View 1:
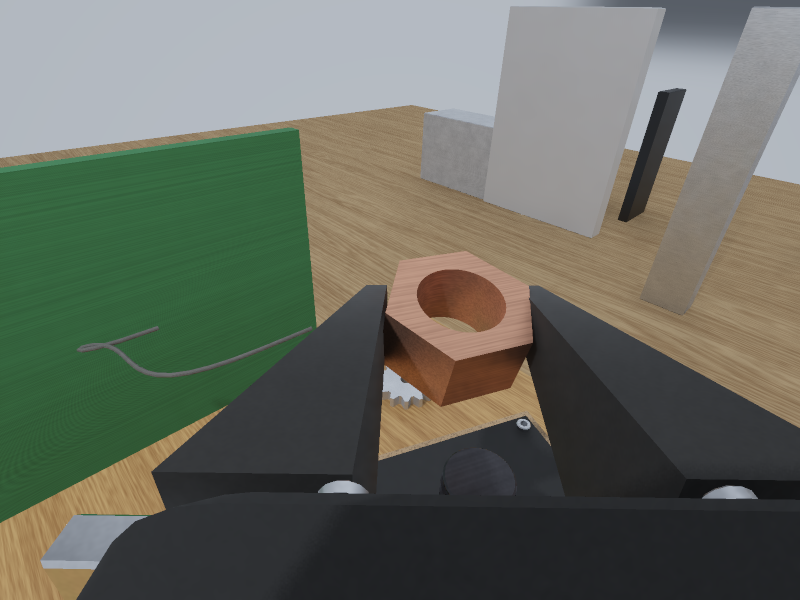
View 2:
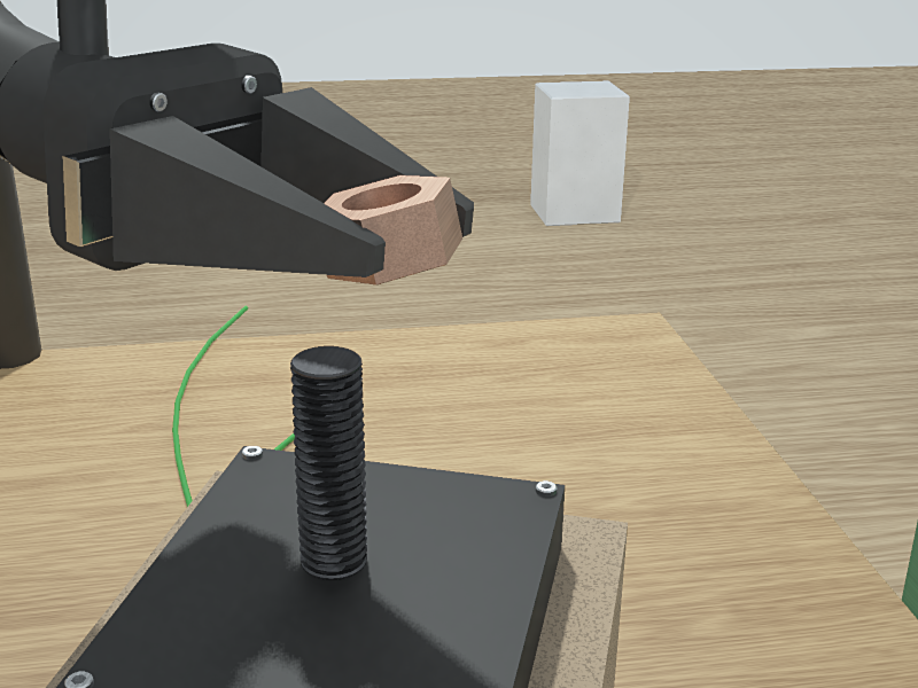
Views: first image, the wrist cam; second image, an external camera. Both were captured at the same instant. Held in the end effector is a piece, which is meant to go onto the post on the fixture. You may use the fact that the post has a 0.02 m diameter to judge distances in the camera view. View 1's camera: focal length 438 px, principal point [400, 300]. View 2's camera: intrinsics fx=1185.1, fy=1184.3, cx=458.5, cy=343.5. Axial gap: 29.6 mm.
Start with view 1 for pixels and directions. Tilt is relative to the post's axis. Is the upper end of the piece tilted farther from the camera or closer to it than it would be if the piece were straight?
closer
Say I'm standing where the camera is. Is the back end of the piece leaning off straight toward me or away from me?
Toward
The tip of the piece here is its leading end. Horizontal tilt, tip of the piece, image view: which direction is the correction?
Right
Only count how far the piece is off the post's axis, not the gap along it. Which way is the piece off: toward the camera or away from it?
Away from the camera, 14.0 mm.
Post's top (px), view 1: [479, 476]
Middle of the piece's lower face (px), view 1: [447, 346]
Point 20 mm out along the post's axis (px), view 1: [490, 423]
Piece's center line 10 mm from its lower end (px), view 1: [455, 319]
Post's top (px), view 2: [326, 359]
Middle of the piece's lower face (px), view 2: [396, 259]
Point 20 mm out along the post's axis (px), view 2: [323, 291]
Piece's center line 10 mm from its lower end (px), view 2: [387, 222]
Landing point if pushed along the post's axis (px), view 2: [397, 362]
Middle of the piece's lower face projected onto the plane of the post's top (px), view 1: [438, 425]
